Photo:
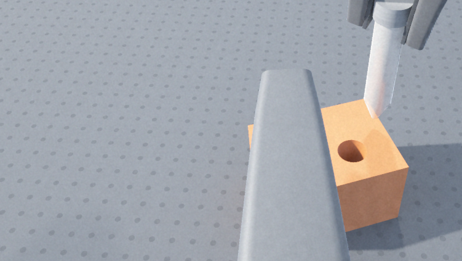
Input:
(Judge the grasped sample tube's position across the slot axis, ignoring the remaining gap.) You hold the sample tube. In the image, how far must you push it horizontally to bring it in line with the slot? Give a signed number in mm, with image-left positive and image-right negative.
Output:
+6.7 mm
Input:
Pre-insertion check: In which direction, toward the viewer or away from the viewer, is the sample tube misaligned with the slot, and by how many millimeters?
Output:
Away from the viewer, 14.7 mm
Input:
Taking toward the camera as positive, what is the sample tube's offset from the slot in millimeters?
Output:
-14.7 mm
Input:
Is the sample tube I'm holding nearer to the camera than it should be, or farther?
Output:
It's farther than it should be.
